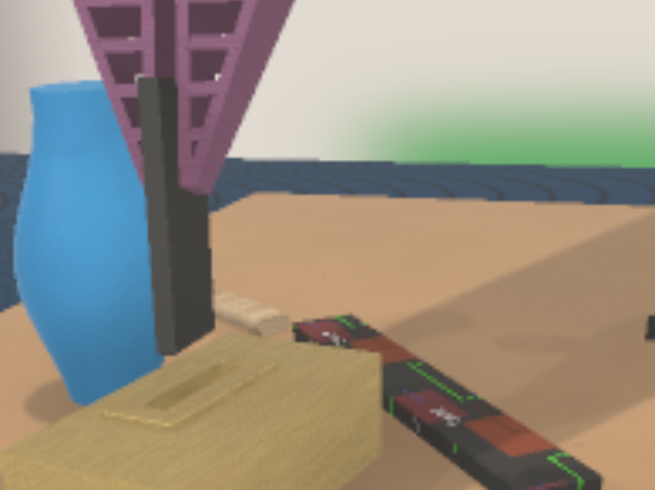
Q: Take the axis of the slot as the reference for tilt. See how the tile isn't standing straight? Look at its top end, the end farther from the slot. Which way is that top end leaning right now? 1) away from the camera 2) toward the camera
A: 1
